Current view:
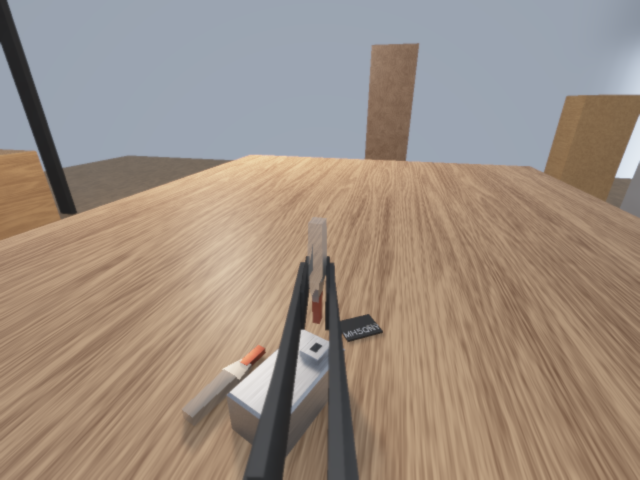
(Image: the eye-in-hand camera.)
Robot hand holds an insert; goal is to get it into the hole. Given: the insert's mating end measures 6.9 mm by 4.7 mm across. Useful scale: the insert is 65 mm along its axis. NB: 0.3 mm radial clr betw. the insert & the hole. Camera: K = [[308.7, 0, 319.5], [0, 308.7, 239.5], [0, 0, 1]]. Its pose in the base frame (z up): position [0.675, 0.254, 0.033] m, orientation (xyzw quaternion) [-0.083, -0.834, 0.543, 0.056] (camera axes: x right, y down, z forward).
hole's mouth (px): [315, 347]
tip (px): [317, 320]
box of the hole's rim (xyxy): [308, 342, 322, 353]
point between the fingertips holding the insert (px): [317, 272]
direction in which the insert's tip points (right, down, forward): [0.00, 0.91, 0.40]
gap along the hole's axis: 17.5 mm
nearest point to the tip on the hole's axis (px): [315, 324]
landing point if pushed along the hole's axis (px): [317, 342]
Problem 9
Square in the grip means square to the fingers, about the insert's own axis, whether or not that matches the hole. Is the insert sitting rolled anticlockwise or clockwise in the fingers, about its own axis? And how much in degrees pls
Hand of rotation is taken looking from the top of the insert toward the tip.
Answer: Hard to tell from this view: somewhere between 17° clockwise and 12° anticlockwise. A closer look or another angle would help.
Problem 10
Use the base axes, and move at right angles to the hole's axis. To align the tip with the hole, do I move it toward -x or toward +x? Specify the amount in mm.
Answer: 1.8 mm +x
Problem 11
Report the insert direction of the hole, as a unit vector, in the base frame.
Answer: [0.00, 0.00, -1.00]
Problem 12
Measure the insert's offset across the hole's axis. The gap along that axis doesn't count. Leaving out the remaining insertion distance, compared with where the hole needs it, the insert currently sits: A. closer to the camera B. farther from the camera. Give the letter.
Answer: B
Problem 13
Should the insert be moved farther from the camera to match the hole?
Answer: No
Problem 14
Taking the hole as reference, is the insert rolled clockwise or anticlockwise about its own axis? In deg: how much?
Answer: Unclear from this view: somewhere between 4° clockwise and 26° anticlockwise. I'd look again from closer, or from another side.
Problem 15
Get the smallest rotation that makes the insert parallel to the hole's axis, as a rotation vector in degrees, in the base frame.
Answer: [0, 0, 0]
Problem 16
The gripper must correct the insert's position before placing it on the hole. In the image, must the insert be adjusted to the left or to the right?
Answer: To the left
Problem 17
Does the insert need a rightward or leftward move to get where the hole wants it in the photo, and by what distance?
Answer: Leftward, 1.0 mm
